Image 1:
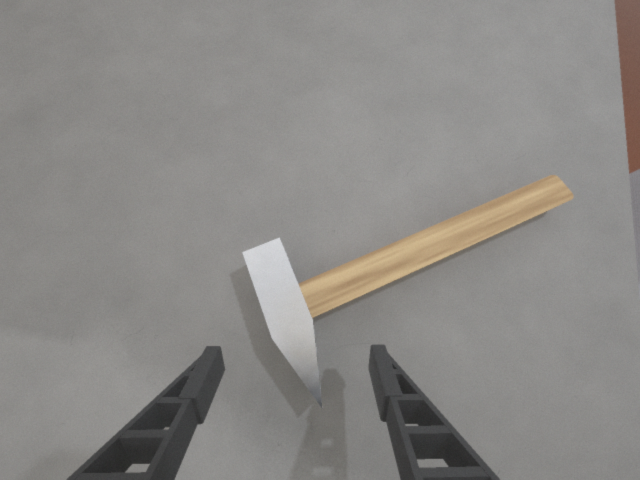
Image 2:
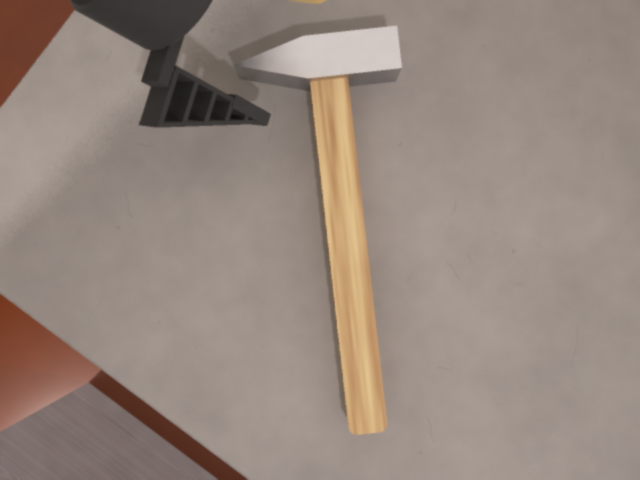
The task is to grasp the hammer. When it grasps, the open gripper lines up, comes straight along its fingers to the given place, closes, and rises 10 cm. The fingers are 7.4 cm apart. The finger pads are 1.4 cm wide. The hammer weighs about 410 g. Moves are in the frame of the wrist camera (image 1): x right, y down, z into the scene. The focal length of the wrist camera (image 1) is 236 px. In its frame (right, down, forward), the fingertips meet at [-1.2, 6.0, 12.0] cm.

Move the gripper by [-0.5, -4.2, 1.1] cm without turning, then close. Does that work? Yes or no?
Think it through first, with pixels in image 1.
Open fingertips: [223, 271] and [356, 271]
Their height above the table: 3.8 cm
Way in: clear.
Between the pads: nothing. They close 1.2 cm short of it.
Answer: No
